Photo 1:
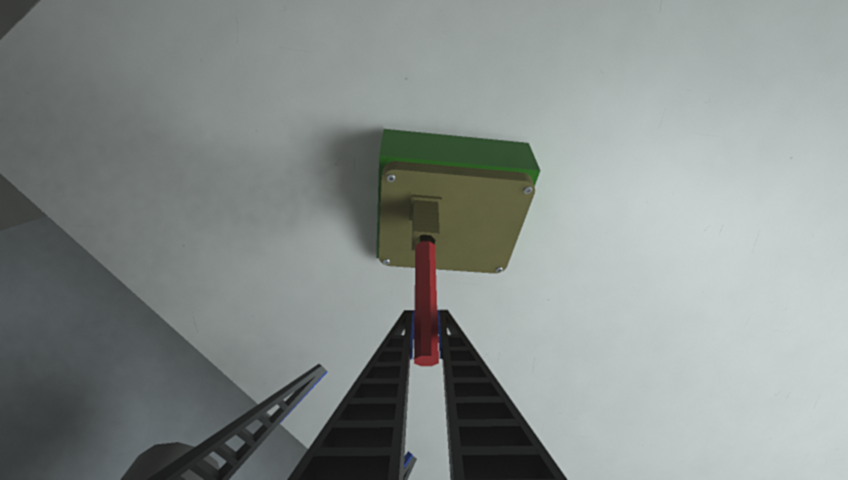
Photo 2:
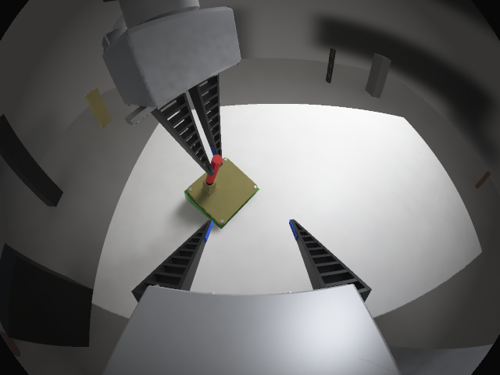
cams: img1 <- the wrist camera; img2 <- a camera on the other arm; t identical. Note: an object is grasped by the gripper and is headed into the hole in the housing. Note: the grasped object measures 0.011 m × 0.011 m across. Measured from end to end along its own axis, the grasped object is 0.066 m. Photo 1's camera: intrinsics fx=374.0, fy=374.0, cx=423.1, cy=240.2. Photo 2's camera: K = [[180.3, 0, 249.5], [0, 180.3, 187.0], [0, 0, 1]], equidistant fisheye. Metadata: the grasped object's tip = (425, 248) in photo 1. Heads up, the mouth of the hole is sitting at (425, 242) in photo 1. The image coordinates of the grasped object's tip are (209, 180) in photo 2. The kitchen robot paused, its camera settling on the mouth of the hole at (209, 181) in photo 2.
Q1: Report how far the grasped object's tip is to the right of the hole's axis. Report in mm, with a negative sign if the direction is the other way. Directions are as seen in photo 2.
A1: 0.0
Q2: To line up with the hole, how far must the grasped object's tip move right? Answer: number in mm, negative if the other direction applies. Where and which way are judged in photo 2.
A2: 0.0
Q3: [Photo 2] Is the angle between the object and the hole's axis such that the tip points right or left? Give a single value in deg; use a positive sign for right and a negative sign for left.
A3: -5
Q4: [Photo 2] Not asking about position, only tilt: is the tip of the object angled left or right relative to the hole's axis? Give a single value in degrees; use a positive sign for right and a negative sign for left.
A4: -5
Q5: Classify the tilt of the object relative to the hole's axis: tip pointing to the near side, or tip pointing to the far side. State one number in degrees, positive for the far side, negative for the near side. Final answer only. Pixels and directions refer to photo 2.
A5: 3
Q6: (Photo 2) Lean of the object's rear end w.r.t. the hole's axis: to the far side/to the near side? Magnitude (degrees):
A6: Near side, 3°
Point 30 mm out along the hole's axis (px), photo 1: (425, 282)
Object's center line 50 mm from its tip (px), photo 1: (426, 329)
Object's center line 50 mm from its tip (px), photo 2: (215, 165)
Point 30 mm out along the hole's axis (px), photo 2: (210, 172)
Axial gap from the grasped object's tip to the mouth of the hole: 5.0 mm
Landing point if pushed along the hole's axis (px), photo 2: (209, 181)
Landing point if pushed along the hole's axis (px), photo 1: (425, 241)
